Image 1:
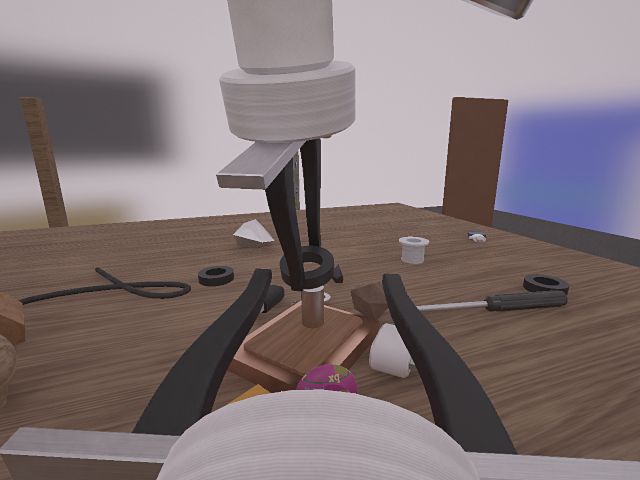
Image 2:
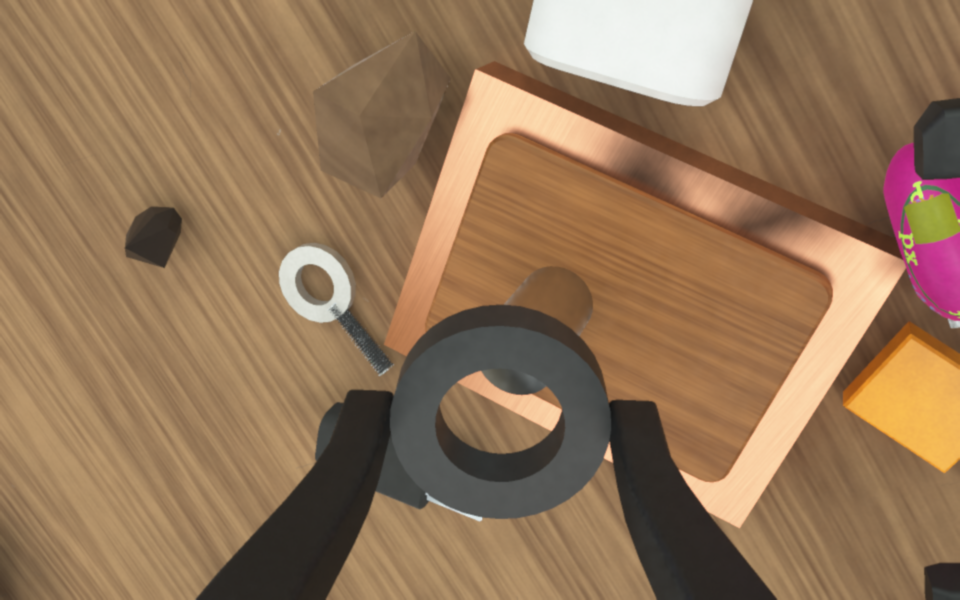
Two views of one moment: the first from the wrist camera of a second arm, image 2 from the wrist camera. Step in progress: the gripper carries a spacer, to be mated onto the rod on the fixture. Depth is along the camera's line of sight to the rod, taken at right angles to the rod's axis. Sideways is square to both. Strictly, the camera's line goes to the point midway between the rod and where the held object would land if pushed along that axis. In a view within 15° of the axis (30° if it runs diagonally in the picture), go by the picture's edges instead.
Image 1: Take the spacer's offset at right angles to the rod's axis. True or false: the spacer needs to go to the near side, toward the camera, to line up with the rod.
False
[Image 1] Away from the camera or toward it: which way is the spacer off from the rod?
toward
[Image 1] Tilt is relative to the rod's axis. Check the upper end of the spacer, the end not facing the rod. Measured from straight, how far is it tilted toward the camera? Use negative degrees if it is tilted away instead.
17.8°
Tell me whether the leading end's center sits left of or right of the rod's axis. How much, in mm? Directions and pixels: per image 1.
3 mm left
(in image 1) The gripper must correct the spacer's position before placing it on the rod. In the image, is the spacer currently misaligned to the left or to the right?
To the left
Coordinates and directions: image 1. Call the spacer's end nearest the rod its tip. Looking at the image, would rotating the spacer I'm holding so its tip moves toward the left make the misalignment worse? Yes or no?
No
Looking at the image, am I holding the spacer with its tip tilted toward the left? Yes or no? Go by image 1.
No
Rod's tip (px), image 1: (312, 287)
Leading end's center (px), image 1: (307, 271)
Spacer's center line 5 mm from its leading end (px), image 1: (307, 265)
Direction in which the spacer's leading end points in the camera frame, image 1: [0.07, 0.84, 0.54]
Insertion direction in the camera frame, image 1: [0.01, 0.97, 0.26]
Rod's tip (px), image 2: (515, 356)
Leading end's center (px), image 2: (500, 400)
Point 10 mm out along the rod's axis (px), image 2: (497, 380)
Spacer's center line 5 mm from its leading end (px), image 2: (500, 414)
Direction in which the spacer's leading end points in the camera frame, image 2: [0.04, -0.38, 0.92]
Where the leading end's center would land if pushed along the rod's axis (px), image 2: (521, 370)
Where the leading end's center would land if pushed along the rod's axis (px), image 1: (308, 287)
